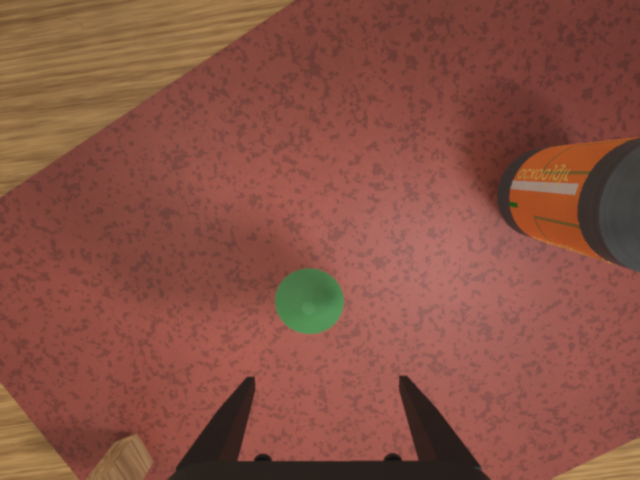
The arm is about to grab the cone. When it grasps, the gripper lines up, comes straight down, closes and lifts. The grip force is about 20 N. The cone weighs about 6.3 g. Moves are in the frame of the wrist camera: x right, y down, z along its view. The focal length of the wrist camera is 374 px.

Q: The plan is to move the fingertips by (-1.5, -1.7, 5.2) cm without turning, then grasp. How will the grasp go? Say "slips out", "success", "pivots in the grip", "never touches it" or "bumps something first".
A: never touches it

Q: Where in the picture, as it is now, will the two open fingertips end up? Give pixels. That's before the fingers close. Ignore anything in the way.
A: (245, 319) and (354, 318)
